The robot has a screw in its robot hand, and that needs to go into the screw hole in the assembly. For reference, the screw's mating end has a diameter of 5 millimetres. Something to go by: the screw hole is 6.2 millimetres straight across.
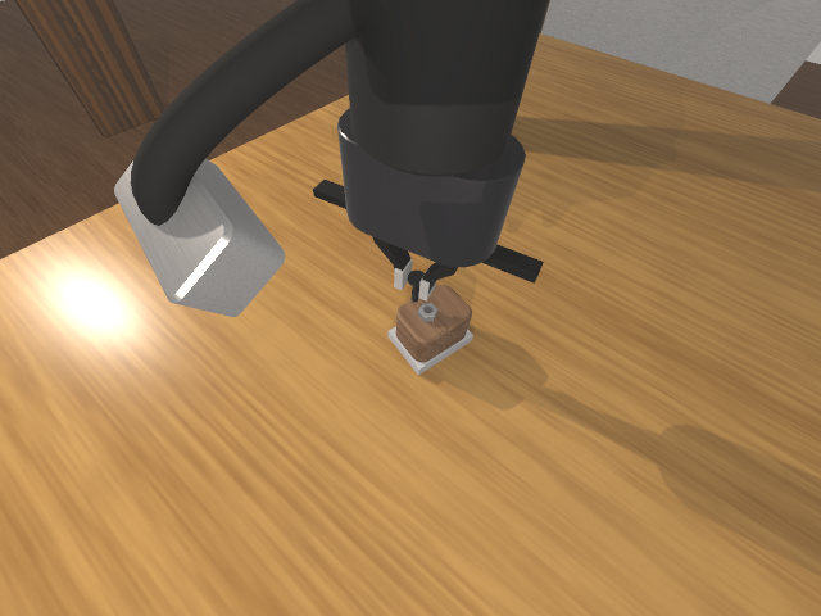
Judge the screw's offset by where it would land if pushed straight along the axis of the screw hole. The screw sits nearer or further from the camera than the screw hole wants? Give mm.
Further, 6.6 mm.
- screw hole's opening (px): (428, 309)

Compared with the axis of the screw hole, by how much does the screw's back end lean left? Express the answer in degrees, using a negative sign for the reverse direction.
0

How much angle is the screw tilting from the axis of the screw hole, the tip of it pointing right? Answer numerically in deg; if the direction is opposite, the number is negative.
0
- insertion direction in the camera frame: [-0.05, 0.59, 0.81]
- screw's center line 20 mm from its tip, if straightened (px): (416, 280)
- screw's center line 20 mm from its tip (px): (416, 280)
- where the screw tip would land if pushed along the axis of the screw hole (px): (414, 300)
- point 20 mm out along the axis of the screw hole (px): (431, 290)
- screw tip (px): (414, 299)
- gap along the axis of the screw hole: 0.2 mm
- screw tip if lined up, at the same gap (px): (428, 309)
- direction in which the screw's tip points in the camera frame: [-0.06, 0.61, 0.79]
